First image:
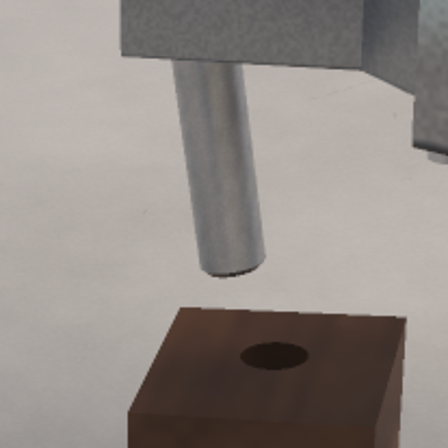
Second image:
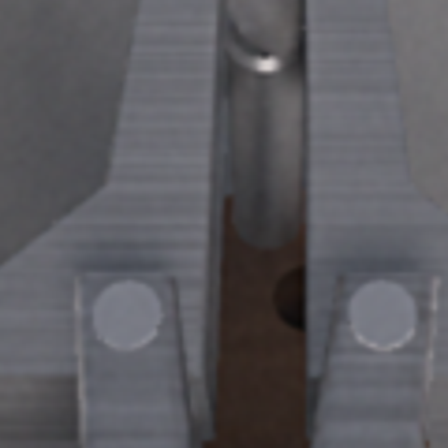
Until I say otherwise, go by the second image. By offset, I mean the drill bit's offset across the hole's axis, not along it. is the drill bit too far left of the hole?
yes

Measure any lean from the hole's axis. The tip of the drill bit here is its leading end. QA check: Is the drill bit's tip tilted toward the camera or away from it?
The tip is tilted 8.1° toward the camera.

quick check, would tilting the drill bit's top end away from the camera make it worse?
yes

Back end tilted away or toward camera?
away

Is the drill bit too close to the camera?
No.

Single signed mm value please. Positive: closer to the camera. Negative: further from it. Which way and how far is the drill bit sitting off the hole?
-4
